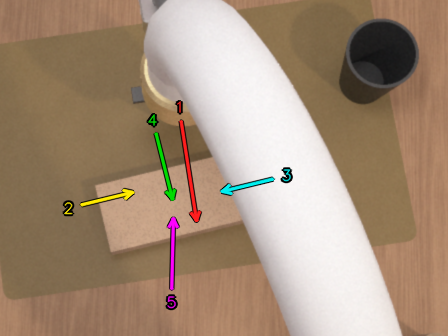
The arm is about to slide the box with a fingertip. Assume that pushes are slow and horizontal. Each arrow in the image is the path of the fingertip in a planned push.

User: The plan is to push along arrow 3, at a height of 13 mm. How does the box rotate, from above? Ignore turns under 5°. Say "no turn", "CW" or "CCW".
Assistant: no turn
